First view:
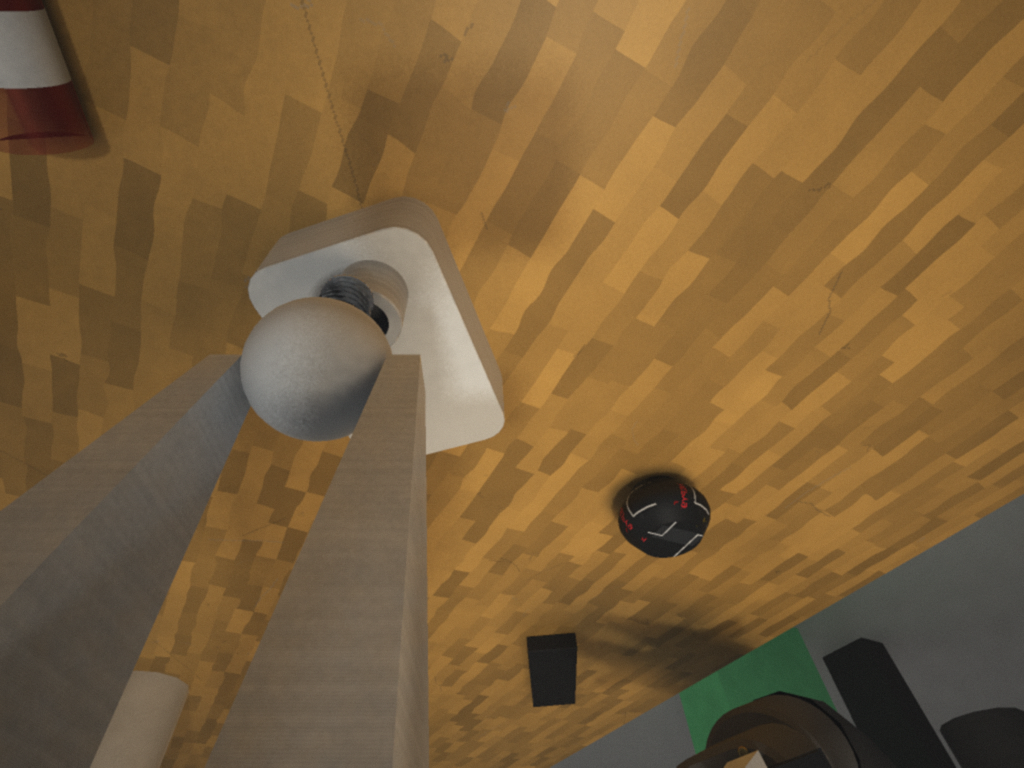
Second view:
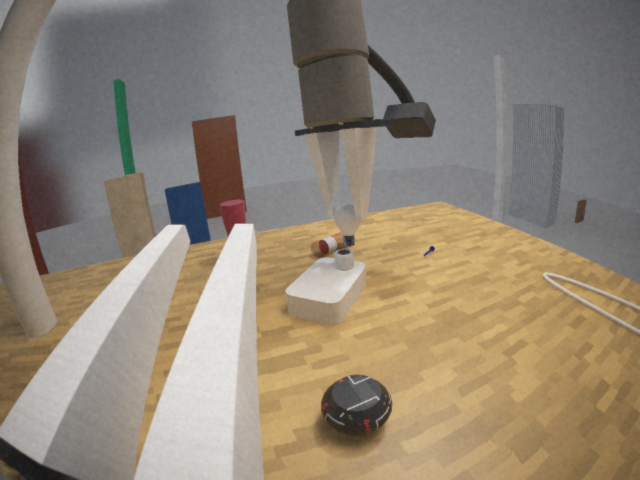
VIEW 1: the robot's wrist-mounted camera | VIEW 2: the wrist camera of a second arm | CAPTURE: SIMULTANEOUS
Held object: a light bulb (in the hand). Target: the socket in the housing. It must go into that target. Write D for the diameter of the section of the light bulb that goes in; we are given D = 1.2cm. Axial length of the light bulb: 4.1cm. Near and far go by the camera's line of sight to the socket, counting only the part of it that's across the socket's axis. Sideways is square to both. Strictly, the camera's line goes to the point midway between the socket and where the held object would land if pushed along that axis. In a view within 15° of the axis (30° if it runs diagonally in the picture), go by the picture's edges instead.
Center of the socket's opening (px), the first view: (363, 322)
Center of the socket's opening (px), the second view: (343, 252)
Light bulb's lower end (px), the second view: (349, 244)
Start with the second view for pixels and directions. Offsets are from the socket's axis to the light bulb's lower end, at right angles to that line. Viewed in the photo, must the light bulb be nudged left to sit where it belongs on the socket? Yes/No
Yes
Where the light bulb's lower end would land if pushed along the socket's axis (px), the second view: (349, 248)
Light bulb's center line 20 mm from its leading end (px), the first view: (329, 345)
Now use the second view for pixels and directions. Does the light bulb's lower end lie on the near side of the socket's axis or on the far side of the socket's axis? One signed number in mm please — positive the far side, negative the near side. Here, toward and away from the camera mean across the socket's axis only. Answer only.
8.3
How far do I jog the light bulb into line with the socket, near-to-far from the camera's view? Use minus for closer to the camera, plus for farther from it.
-8.3 mm
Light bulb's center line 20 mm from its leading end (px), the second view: (348, 225)
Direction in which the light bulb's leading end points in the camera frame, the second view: [0.07, 0.93, 0.36]
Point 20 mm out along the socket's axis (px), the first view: (348, 371)
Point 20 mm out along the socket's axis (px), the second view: (343, 232)
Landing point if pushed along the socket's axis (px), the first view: (352, 287)
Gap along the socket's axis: 4.2 mm
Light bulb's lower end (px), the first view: (348, 296)
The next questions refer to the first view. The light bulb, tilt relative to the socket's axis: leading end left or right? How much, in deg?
0.0°
